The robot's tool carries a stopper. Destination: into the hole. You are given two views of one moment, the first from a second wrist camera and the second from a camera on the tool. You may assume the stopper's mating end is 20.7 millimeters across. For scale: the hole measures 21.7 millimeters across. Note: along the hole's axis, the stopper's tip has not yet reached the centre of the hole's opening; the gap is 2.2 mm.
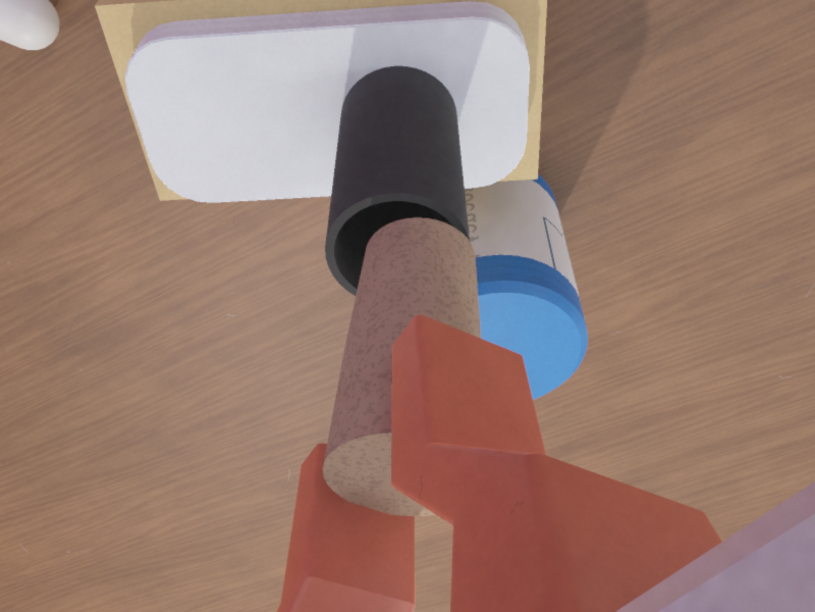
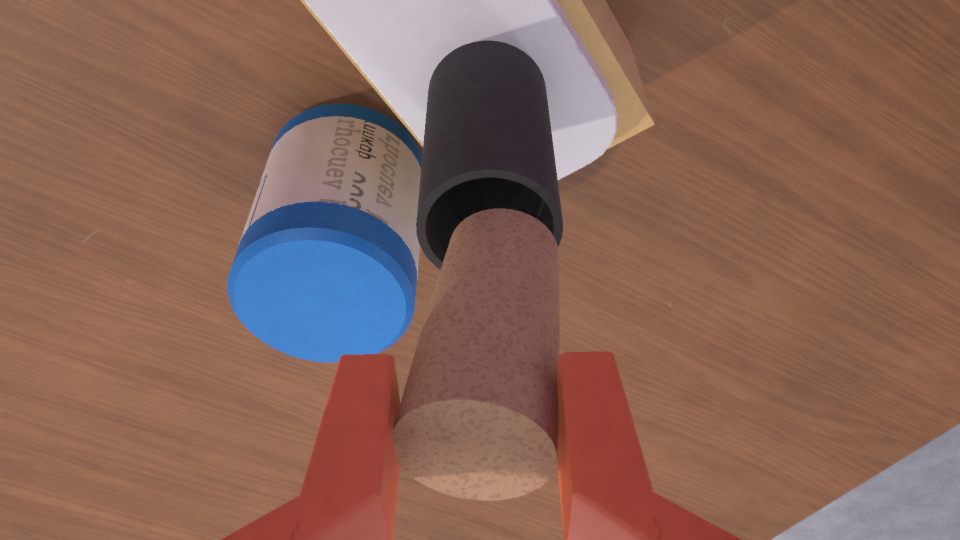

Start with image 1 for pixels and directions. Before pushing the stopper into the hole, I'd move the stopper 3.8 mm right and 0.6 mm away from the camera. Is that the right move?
Not yet. That move goes the wrong way. Swing the stopper's tail end 4° right and 6° towards the camera, pivoting on its tip. Move the stopper 3.8 mm left and 0.6 mm away from the camera. Then guide it straight in.
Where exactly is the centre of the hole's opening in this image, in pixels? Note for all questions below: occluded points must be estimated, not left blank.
[397, 253]
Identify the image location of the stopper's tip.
[420, 258]
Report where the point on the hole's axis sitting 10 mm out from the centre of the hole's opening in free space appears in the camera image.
[397, 292]
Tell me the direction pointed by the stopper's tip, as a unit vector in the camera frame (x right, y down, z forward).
[0.06, -0.75, 0.66]
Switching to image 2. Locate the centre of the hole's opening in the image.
[489, 230]
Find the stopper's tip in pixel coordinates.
[503, 252]
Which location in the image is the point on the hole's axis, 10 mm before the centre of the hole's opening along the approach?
[490, 270]
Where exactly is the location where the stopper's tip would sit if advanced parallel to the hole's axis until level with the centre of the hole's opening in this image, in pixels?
[503, 244]
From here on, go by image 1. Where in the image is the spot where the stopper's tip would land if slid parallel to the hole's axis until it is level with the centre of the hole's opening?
[419, 250]
